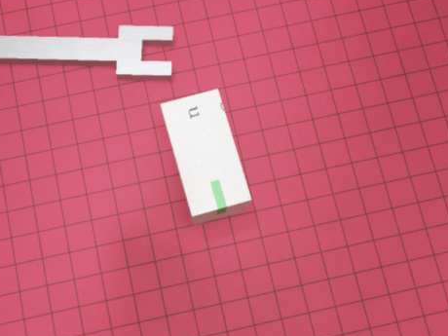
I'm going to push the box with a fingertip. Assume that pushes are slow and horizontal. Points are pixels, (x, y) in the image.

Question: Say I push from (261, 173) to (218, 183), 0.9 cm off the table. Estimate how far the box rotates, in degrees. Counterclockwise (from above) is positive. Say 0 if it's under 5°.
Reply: -27
